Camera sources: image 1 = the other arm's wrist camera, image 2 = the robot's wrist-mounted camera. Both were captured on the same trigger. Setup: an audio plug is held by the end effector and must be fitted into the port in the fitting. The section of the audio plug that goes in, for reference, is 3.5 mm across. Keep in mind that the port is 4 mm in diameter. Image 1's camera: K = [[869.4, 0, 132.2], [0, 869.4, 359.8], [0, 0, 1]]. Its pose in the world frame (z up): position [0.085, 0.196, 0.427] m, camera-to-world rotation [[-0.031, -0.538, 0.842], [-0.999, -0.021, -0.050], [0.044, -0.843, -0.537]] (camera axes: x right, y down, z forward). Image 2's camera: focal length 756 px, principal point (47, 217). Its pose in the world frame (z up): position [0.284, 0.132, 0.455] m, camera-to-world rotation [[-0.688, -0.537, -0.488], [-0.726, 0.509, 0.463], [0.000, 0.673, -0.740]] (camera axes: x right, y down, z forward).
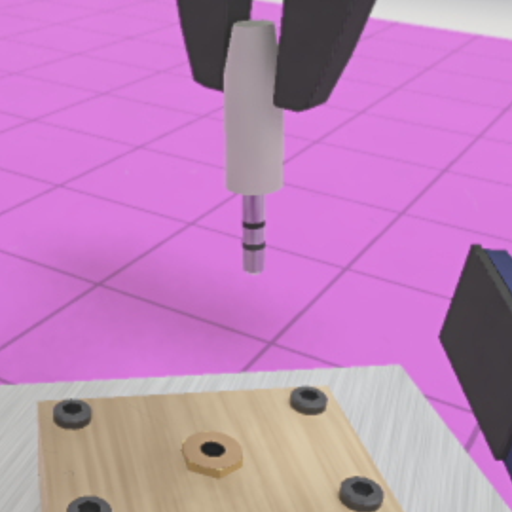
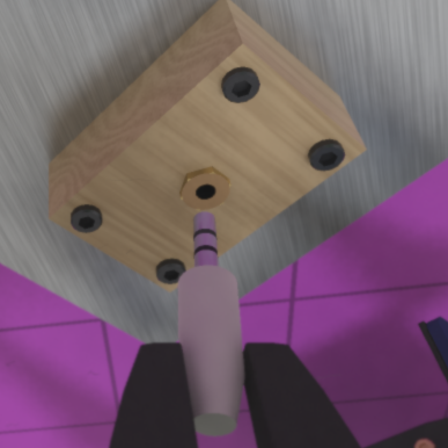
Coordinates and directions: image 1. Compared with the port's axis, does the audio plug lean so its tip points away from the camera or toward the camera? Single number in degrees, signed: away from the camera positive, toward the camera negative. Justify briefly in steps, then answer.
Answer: Tip at (253, 271)
30 mm back along its center line: (253, 75)
If it were straight, that would be at (279, 77)
The difference has a component of 1.2 px away from the camera
At about 1.82 px/mm, that's 1.2 / 1.82 = 0.7 mm
Its rear end leans asin(0.7 / 30) = 1° that way, so its tip points toward the camera
Answer: -1
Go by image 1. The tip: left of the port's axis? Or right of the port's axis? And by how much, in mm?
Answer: right, 2.9 mm
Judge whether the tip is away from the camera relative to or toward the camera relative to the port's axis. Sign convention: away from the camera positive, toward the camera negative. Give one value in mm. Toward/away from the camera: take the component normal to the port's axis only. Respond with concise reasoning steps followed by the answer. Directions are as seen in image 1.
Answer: Image 1: tip at (253, 271), port at (212, 449)
Image 2: tip at (204, 217), port at (205, 191)
Let g be the gap along the axis, d the offset away from image 1's camera, and s the offset to the right in image 1
s ≈ 2.9 mm
In image 1 it looks 28.5 mm out along the axis: 0.79 g + 0.61 d - 0.01 s = 28.5
In image 2 it looks 3.9 mm out along the axis: 0.67 g - 0.72 d - 0.19 s = 3.9
Solving: g = 23.8 mm, d = 16.0 mm
Answer: +16.0
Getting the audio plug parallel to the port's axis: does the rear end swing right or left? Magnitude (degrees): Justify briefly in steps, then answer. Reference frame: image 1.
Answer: Tip at (253, 271)
30 mm back along its center line: (253, 75)
If it were straight, that would be at (279, 77)
The difference has a component of 25.7 px left
At about 7.22 px/mm, that's 25.7 / 7.22 = 3.6 mm
Its rear end leans asin(3.6 / 30) = 7° that way, so its tip points right
Answer: right, 7 degrees
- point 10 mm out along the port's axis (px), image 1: (218, 397)
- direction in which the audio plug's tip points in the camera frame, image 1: [0.07, 0.86, 0.50]
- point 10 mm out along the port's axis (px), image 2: (214, 226)
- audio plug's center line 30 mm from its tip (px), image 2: (211, 377)
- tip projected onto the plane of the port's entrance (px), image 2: (184, 129)
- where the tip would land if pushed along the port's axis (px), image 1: (237, 395)
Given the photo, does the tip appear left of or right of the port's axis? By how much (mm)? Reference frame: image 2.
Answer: left, 1.3 mm
